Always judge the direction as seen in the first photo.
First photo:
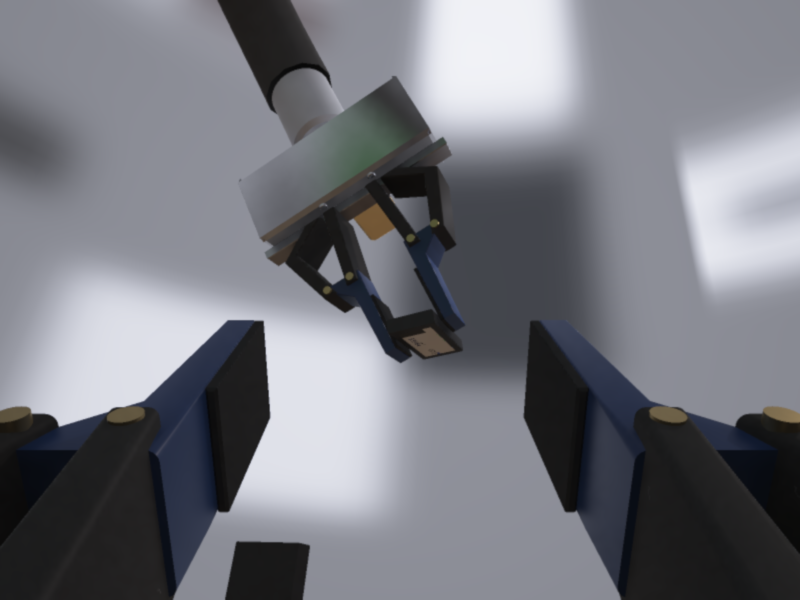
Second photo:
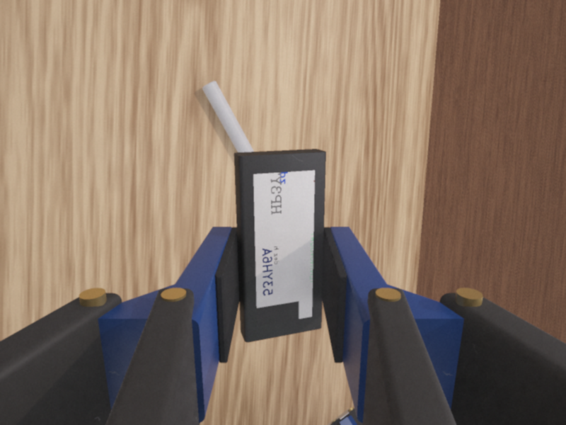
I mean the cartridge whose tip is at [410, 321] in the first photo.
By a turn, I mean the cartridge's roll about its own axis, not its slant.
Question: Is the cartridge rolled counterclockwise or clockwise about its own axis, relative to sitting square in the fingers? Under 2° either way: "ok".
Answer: clockwise
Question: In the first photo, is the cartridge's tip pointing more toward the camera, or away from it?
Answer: toward
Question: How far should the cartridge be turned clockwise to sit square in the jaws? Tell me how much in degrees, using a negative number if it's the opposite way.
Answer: -18
